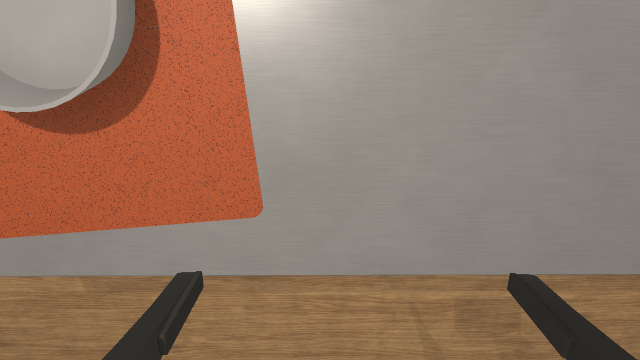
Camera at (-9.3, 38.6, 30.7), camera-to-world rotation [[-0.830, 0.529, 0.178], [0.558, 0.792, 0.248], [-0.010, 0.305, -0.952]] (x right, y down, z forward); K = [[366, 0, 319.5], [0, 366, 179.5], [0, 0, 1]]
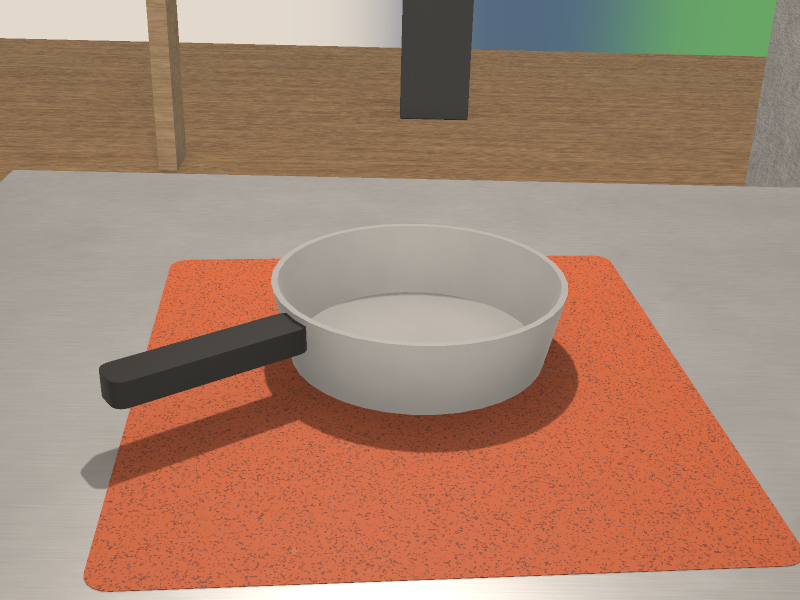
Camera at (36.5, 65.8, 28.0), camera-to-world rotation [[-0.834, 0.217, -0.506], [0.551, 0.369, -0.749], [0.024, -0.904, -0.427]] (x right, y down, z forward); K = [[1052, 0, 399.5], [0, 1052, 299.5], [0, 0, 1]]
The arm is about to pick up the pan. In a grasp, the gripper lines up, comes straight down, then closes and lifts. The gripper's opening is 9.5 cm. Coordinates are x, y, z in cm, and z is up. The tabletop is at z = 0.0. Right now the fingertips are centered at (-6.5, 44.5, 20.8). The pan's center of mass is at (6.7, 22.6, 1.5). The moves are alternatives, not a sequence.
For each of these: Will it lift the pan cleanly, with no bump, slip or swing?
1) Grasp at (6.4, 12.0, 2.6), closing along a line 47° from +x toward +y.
No.
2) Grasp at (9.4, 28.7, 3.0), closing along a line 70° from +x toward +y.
No.
